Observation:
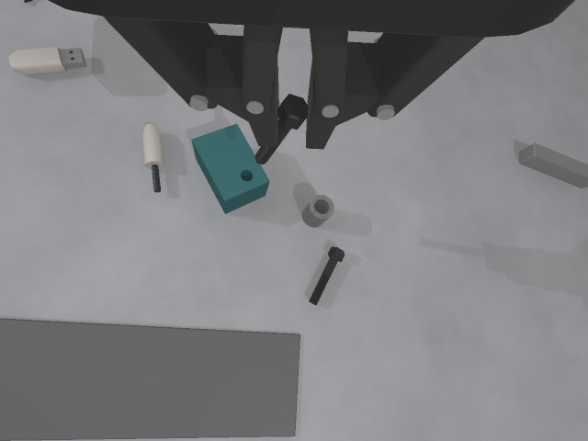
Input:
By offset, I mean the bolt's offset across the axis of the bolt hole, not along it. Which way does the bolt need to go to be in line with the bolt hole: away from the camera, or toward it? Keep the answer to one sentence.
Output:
It needs to go away from the camera.

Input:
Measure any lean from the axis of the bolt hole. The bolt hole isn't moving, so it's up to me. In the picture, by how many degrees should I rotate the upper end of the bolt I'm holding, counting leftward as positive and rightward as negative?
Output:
12.0°

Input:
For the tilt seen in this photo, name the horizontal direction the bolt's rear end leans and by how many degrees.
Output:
Right, 12.0°

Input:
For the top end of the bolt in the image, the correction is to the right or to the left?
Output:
left

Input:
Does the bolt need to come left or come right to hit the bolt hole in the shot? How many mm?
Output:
Left, 5.5 mm
